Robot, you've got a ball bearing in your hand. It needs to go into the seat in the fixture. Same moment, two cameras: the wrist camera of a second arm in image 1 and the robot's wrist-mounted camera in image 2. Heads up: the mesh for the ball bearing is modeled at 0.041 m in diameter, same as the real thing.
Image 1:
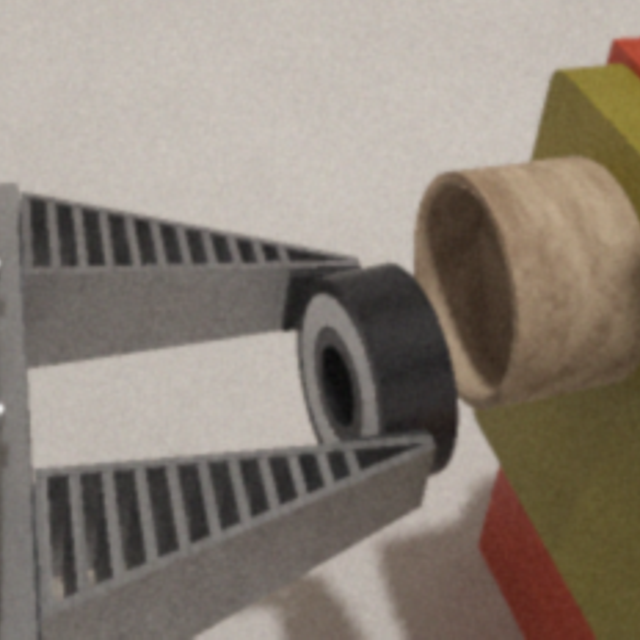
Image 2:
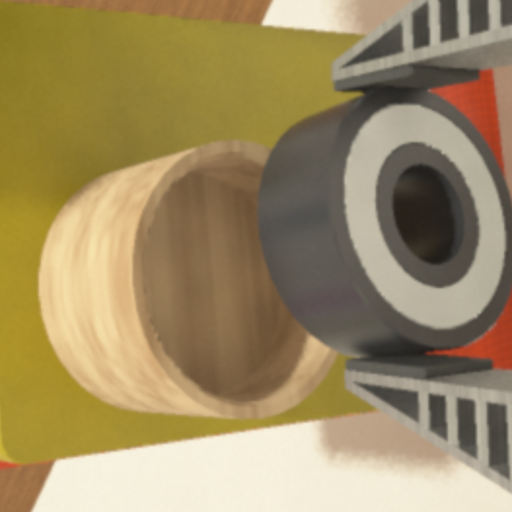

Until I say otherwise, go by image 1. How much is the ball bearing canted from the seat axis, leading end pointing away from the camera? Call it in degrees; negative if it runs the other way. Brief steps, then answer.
Leading end at (406,366)
10 mm back along its center line: (360,379)
If it were straight, that would be at (359,375)
The difference has a component of 0.8 px closer to the camera
At about 1.76 px/mm, that's 0.8 / 1.76 = 0.5 mm
Its back end leans asin(0.5 / 10) = 3° that way, so its leading end points farther from the camera
=> 3

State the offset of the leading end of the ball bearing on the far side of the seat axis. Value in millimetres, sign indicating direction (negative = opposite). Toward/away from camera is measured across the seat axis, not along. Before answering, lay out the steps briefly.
Image 1: leading end at (406,366), seat at (461,288)
Image 2: leading end at (354,232), seat at (248,277)
Let g be the gap along the axis, d the offset away from image 1's camera, and s the offset downward in image 1
s ≈ 12.9 mm
In image 1 it looks 13.3 mm out along the axis: 0.9 g + 0.43 d - 0.01 s = 13.3
In image 2 it looks -5.5 mm across the axis (down is positive): 0.72 d - 0.7 s = -5.5
Solving: g = 12.6 mm, d = 4.9 mm
=> 4.9

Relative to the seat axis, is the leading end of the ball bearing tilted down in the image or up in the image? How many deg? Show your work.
Leading end at (406,366)
10 mm back along its center line: (360,379)
If it were straight, that would be at (359,375)
The difference has a component of 3.7 px down in the image
At about 5.43 px/mm, that's 3.7 / 5.43 = 0.7 mm
Its back end leans asin(0.7 / 10) = 4° that way, so its leading end points up in the image
=> Up, 4°
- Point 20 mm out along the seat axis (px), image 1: (369,303)
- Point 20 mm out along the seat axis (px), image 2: (335,268)
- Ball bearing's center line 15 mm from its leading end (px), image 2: (429,214)
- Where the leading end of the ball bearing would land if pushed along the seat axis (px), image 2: (300,240)
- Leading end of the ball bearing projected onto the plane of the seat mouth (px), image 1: (462,355)
